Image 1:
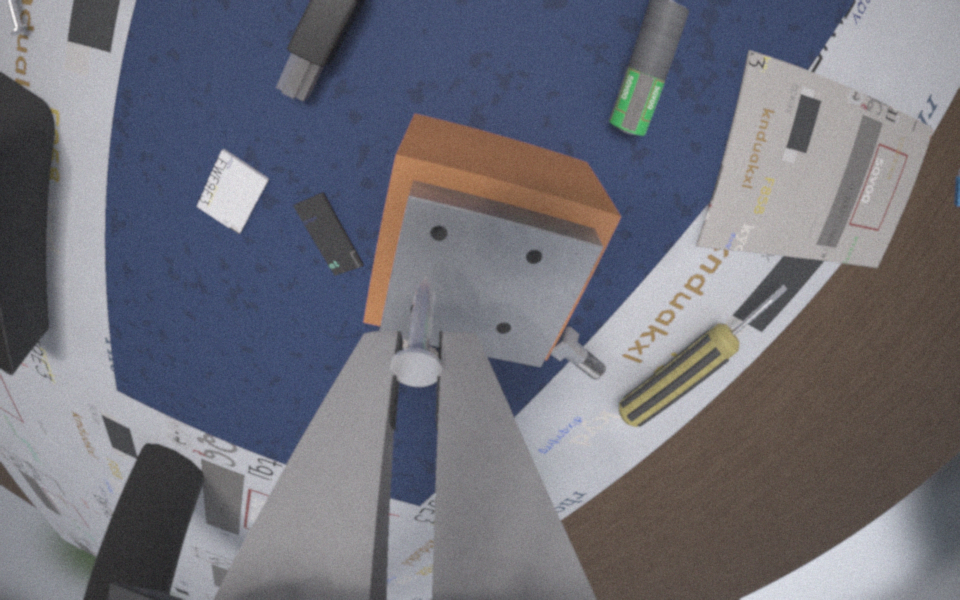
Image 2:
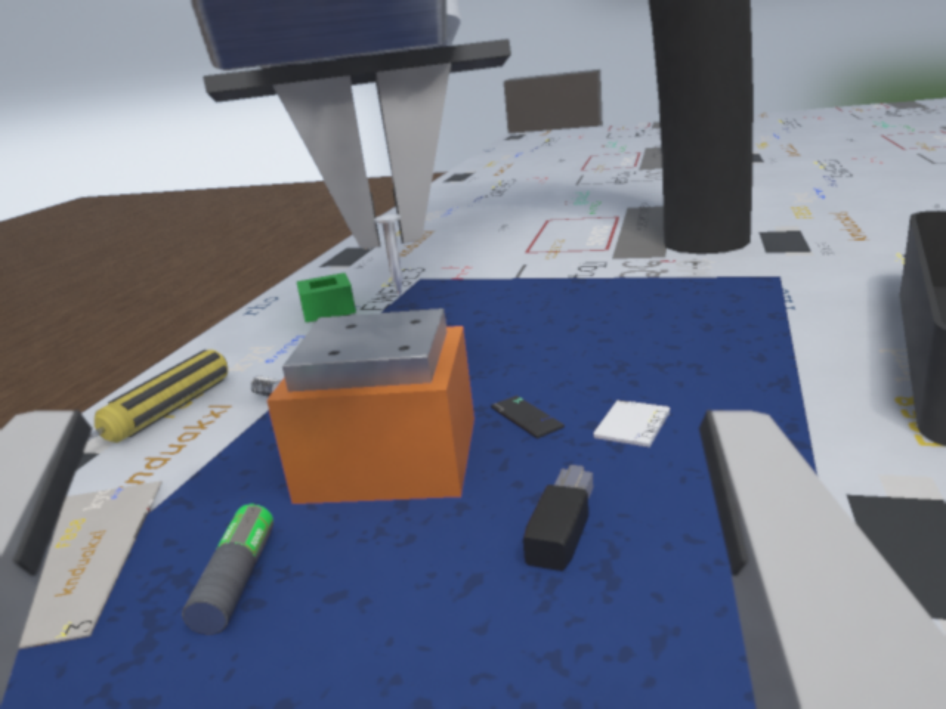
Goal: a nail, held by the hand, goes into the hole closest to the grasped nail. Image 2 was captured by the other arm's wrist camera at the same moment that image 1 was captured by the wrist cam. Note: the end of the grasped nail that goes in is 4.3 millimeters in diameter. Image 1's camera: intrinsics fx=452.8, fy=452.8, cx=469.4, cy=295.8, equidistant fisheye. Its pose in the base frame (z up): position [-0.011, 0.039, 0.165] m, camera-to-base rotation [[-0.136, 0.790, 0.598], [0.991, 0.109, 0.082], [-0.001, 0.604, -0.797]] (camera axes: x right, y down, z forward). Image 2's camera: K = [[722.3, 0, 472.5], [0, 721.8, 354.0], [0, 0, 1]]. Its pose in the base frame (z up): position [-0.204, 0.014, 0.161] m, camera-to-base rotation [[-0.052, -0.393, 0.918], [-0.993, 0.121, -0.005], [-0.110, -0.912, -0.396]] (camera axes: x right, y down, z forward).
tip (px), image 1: (427, 276)
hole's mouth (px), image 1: (438, 233)
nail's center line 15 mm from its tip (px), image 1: (421, 320)
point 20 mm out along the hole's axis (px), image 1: (433, 275)
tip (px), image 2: (399, 294)
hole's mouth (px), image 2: (404, 348)
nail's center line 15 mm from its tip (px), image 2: (393, 255)
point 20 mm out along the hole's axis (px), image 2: (396, 298)
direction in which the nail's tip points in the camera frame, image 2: [0.12, 0.92, 0.37]
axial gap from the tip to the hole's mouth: 21 mm
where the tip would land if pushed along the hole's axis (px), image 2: (408, 348)
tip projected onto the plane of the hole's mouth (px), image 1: (433, 231)
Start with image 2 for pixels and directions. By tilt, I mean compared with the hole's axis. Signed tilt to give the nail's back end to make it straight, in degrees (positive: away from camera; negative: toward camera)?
-1.9°
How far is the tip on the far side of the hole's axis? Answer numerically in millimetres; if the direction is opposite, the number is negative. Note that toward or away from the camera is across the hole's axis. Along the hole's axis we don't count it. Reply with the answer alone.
0
